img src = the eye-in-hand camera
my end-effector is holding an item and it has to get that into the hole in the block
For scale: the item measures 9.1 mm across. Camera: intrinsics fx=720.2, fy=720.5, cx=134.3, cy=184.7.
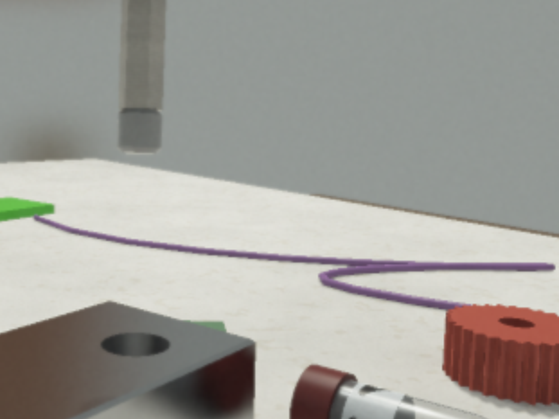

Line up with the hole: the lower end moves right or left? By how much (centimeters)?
Left, 0.1 cm

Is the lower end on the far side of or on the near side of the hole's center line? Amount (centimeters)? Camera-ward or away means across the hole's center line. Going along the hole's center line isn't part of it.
Near side, 0.9 cm

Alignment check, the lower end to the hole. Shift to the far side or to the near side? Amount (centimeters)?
Far side, 0.9 cm

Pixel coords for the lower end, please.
[138, 153]

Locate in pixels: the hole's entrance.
[135, 344]

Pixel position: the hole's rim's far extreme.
[135, 332]

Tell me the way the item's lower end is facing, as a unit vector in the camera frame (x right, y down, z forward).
[-0.03, 1.00, 0.01]

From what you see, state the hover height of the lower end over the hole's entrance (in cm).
4.3 cm

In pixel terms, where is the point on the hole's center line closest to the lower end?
[136, 149]

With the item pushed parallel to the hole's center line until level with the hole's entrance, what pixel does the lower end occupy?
[138, 359]

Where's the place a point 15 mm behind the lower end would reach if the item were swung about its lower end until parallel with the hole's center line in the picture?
[139, 77]

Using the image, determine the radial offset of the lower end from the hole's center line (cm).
0.9 cm
